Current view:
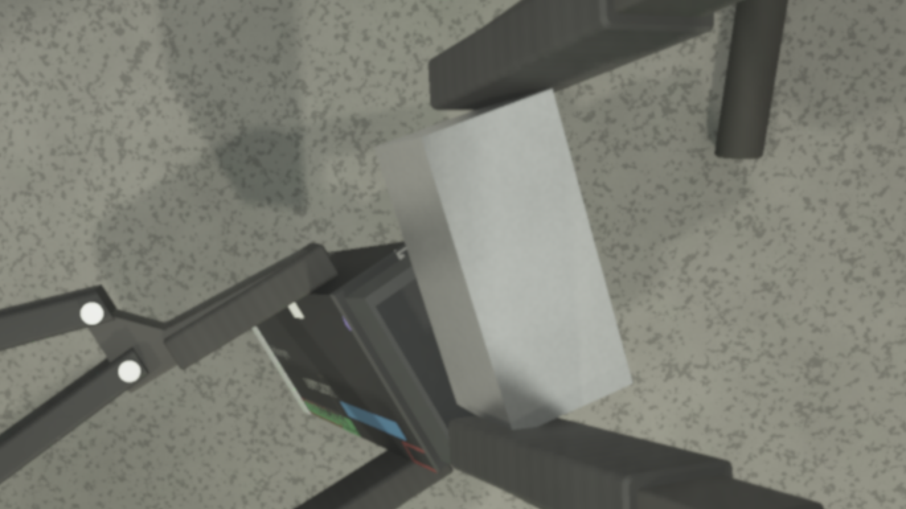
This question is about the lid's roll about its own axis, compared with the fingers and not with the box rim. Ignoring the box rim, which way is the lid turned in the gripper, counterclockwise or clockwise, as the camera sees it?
It's turned counterclockwise in the gripper.
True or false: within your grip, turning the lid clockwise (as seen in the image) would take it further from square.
False
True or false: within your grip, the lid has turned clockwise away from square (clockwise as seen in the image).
False
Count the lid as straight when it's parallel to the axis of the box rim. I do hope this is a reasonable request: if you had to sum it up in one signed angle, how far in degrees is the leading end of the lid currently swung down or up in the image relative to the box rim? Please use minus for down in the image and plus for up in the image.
+6°
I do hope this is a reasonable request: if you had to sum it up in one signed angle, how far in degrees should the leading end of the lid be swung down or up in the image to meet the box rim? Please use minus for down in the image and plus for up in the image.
-6°
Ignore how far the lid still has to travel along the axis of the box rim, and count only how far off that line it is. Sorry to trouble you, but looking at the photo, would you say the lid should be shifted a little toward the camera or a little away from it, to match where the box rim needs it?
away
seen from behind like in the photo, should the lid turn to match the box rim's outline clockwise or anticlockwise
anticlockwise
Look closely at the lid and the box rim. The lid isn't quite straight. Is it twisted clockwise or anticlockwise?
clockwise
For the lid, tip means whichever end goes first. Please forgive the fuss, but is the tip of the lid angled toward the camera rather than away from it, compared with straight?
No
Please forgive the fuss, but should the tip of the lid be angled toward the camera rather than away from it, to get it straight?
Yes
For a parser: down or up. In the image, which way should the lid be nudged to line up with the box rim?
down
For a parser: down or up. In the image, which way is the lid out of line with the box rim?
up
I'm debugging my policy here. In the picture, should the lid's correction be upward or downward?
Downward
